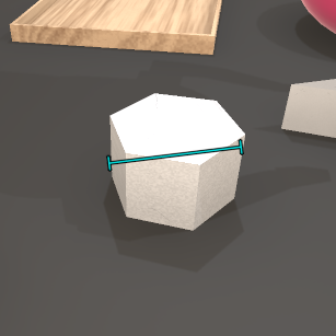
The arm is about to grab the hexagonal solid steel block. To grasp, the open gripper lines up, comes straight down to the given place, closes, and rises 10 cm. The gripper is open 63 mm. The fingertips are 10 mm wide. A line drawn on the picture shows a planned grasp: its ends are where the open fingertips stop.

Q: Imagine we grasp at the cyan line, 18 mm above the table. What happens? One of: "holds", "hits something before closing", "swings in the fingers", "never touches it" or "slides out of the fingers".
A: holds
